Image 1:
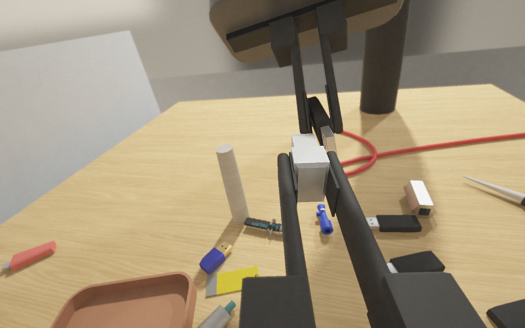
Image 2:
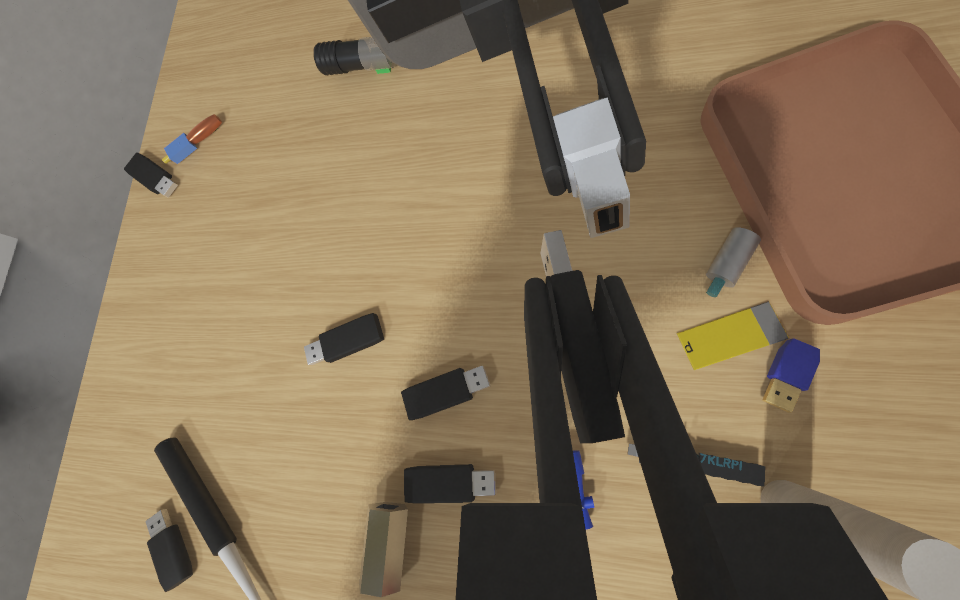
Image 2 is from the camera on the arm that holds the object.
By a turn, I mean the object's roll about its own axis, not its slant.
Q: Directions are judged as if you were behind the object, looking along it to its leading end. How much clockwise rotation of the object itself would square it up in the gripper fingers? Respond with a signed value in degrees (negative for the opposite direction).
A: 0
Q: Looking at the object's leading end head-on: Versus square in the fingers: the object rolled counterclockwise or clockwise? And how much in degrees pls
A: 0 degrees
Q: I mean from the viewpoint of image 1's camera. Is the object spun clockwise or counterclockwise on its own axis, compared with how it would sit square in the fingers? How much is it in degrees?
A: 0 degrees
